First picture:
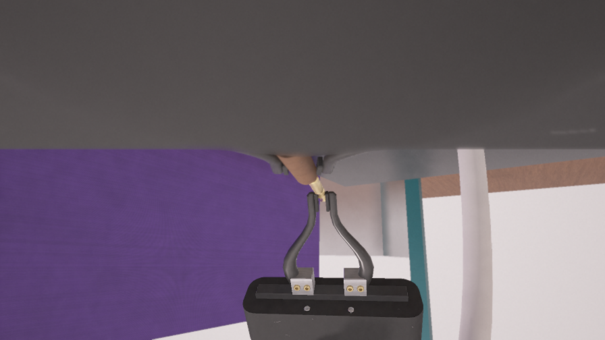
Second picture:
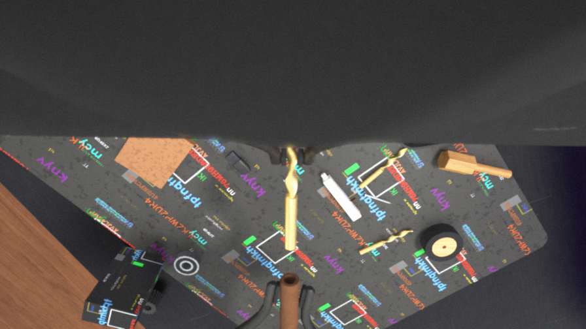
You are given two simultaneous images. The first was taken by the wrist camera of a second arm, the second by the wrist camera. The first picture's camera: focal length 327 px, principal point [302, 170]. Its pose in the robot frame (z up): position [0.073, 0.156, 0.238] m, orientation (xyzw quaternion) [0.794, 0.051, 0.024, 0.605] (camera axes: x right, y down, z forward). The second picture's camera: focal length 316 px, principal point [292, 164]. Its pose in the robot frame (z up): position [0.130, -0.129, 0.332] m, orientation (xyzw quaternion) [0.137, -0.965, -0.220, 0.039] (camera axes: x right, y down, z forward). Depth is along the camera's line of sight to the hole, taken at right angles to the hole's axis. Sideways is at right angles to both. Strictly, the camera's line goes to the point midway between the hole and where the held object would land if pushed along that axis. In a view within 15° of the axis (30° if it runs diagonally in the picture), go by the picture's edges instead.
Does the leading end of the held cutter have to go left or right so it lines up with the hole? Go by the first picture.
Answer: left

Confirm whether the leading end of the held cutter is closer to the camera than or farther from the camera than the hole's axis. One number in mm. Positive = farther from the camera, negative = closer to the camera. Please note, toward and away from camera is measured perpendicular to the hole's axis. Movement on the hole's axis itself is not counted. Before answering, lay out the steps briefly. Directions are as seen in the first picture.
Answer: The first picture: leading end at [312, 178], hole at [306, 173]
The second picture: leading end at [290, 247], hole at [289, 279]
Let g be the gap along the axis, d the offset away from the first picture's camera, and s the offset to the right in the first picture
s ≈ 1.4 mm
In the first picture it looks 3.7 mm out along the axis: 0.28 g - 0.96 d + 0.01 s = 3.7
In the second picture it looks 16.6 mm out along the axis: 0.71 g + 0.61 d + 0.35 s = 16.6
Solving: g = 20.8 mm, d = 2.2 mm
So: 2.2

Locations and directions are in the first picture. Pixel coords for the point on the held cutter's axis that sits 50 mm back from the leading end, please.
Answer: [321, 193]

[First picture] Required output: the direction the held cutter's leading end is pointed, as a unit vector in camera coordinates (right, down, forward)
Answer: [-0.15, -0.25, -0.96]

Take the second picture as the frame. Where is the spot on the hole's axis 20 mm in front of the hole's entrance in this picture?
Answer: [290, 251]

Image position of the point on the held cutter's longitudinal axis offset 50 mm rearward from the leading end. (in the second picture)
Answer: [291, 165]

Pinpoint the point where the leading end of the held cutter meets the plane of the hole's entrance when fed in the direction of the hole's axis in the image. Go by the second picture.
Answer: [289, 275]

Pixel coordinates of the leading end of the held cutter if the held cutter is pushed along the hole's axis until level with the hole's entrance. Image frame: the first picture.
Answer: [306, 168]

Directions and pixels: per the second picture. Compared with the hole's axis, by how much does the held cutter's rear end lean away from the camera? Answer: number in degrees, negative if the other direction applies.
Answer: 0
